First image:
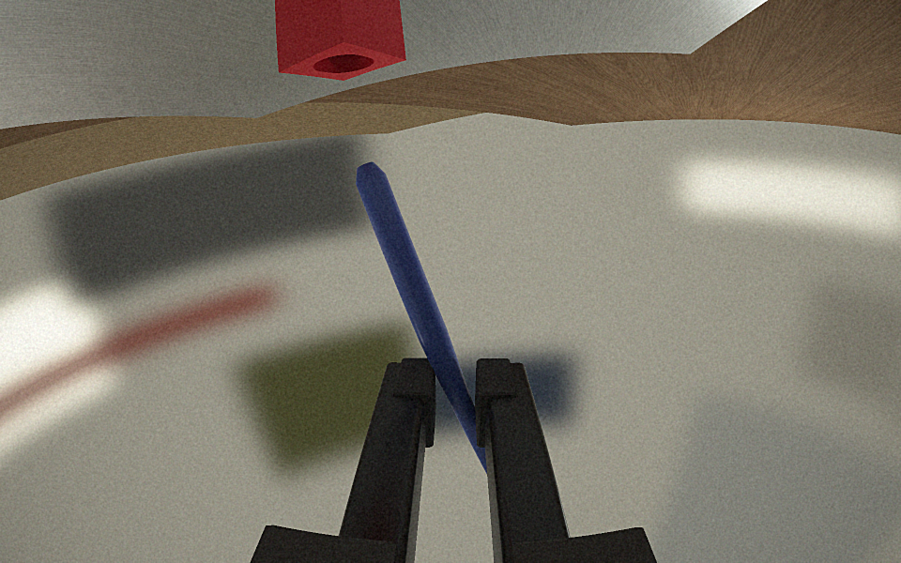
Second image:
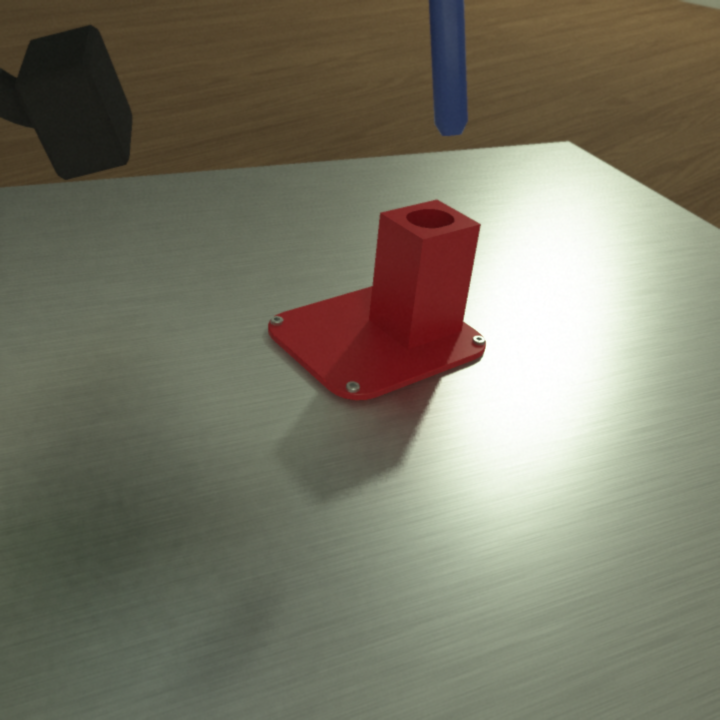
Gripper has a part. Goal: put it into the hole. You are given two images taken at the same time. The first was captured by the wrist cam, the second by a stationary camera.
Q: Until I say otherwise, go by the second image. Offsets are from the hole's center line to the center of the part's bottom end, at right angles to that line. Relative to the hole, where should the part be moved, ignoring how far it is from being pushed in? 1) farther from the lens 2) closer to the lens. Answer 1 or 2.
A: 2

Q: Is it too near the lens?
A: No

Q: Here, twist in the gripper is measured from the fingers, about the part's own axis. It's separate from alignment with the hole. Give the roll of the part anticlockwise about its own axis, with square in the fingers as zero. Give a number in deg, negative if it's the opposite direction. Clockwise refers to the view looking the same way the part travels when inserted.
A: 2

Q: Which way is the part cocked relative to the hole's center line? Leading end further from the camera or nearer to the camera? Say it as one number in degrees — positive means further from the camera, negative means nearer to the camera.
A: -12

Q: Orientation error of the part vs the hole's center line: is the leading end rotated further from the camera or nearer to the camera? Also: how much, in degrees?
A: 12 deg nearer

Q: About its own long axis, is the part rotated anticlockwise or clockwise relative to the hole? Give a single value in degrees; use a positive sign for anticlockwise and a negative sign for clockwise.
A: -25

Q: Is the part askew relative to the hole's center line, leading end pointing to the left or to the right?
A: right

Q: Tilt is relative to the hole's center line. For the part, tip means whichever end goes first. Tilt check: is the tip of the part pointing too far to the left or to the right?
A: right

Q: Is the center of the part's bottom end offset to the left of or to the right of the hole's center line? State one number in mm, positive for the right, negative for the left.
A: 3.0

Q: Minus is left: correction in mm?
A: -3.0 mm
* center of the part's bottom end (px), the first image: (366, 165)
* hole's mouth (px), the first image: (343, 64)
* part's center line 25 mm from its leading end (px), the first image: (398, 249)
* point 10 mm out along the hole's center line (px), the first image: (347, 98)
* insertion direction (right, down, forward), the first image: [-0.11, -0.95, -0.28]
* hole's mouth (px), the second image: (430, 218)
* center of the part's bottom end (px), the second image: (451, 134)
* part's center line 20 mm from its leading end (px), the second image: (449, 71)
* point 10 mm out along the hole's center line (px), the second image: (434, 191)
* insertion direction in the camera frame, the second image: [-0.08, 0.83, 0.56]
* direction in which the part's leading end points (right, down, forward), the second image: [0.08, 0.93, 0.36]
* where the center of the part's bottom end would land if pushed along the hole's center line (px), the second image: (439, 215)
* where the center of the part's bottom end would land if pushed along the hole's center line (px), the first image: (354, 66)
